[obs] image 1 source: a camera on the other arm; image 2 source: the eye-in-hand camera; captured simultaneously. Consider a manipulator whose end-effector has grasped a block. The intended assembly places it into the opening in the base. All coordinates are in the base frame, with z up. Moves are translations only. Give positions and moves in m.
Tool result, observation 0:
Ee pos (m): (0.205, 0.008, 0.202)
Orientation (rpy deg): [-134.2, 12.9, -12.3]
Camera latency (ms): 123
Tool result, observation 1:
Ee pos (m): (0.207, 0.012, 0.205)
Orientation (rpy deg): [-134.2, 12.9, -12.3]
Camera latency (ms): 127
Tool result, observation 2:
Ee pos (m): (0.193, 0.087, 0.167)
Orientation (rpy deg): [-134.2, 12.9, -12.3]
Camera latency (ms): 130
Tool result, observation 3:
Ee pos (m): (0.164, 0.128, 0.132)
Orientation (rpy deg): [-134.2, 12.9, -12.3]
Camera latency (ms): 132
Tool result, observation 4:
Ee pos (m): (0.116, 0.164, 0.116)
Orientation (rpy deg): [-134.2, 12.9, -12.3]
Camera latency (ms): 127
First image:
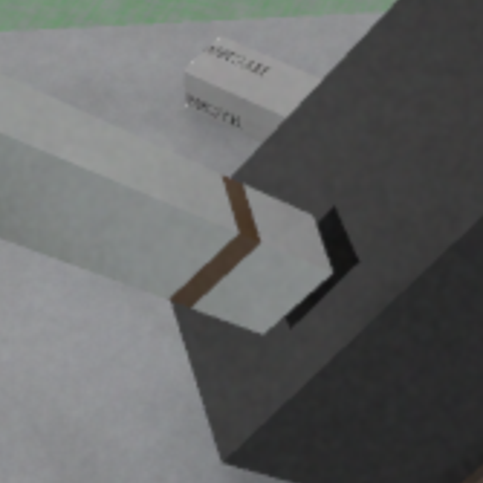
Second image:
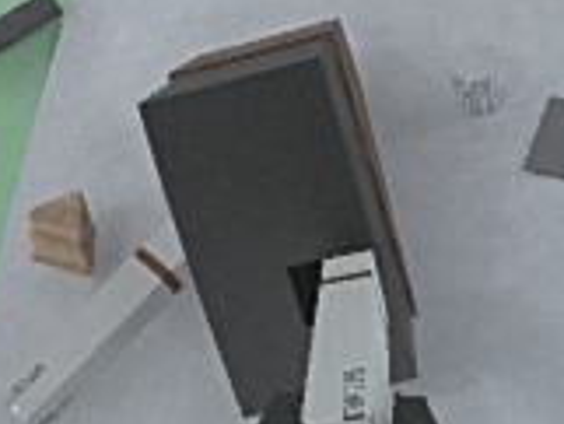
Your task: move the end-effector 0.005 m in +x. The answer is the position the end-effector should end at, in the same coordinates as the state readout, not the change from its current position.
(0.121, 0.164, 0.116)
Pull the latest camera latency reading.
127 ms
